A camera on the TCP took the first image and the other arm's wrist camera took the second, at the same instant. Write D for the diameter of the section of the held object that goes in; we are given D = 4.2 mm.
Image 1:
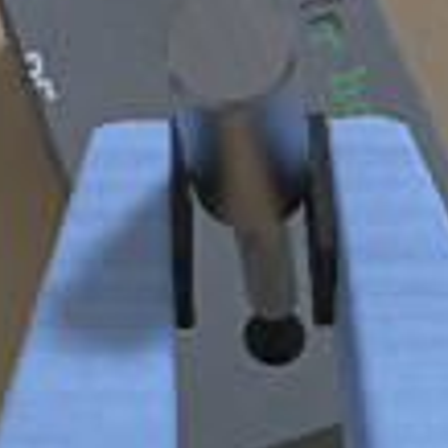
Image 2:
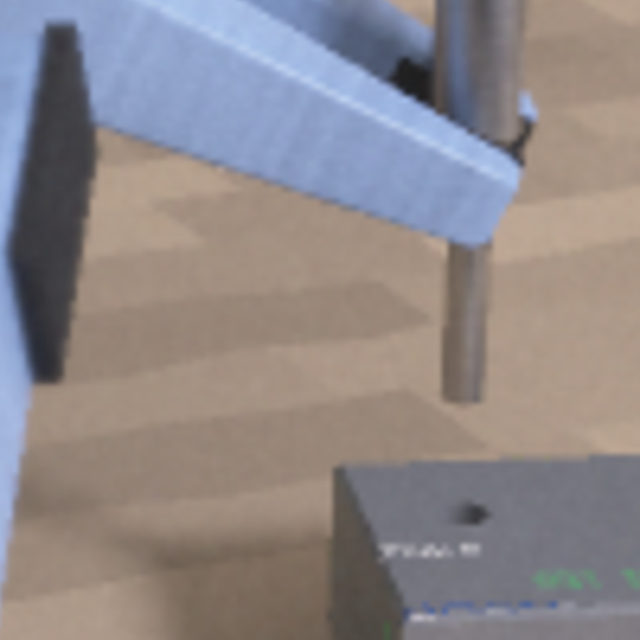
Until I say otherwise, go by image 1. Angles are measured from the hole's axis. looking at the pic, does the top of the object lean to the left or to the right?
left
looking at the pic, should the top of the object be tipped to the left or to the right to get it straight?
right
